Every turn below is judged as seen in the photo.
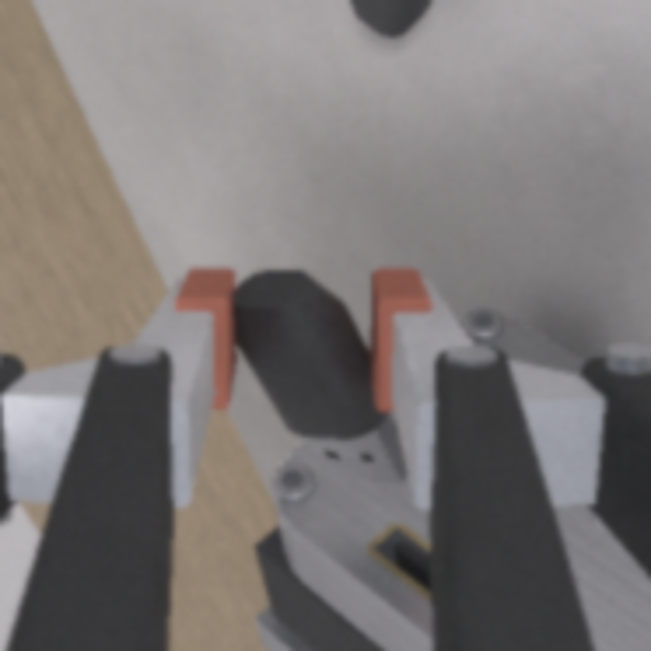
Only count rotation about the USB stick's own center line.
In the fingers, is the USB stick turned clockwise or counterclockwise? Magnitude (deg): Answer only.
Clockwise, 24°
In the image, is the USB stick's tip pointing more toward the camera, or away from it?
Away
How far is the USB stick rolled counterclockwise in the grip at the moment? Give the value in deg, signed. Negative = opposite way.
-24
